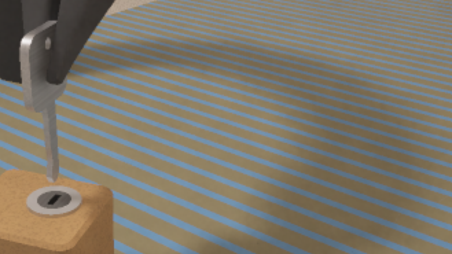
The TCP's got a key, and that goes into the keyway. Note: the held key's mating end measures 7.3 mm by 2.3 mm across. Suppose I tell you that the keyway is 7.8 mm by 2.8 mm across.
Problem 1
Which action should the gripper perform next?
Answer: It's lined up and straight, so guide it straight in.
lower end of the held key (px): (52, 180)
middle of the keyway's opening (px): (54, 199)
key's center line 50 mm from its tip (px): (44, 54)
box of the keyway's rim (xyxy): [46, 194, 61, 205]
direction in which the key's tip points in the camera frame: [-0.01, 0.88, 0.48]
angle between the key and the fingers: 40°
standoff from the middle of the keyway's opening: 8.4 mm
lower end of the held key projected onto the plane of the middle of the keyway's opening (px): (54, 199)
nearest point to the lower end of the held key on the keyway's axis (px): (52, 180)
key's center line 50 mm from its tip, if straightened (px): (44, 54)
